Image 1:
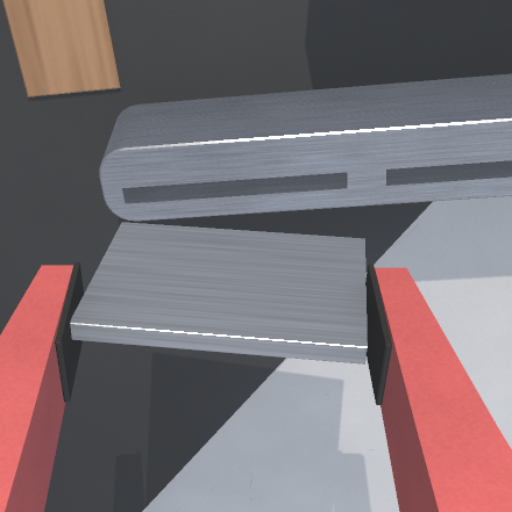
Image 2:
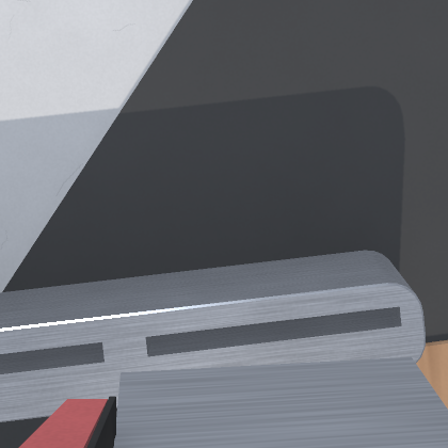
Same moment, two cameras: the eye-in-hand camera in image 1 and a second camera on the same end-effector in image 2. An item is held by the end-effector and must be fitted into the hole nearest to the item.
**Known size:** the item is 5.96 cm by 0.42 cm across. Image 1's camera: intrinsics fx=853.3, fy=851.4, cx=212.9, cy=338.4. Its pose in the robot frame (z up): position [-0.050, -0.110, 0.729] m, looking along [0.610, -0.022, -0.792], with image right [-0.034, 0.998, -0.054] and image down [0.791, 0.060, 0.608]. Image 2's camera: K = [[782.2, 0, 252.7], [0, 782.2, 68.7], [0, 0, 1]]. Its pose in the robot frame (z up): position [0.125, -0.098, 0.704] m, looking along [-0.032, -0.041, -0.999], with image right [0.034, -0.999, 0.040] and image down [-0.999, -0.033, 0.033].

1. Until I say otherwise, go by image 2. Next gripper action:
Swing the item's back end 4° to the left and 5° toward the viewer, pivoting on its leading end. Roll it 6° anticlockwise, as seen from its back end. Move the item 2.6 mm to the right and 0.9 mm away from the viewer. Then guide it straight in.
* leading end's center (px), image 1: [241, 237]
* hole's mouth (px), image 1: [233, 188]
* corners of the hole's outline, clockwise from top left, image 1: [122, 188], [347, 172], [347, 188], [125, 203]
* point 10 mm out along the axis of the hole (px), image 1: [232, 206]
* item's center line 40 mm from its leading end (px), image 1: [220, 324]
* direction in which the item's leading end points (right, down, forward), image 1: [0.14, -0.55, 0.83]
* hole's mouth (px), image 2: [274, 331]
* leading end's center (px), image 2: [269, 373]
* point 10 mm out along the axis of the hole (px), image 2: [277, 348]
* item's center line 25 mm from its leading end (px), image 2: [290, 444]
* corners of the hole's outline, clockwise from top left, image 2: [145, 336], [399, 306], [401, 326], [147, 356]
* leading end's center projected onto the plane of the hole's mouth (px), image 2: [262, 329]
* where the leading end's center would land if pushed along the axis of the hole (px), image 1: [244, 190]
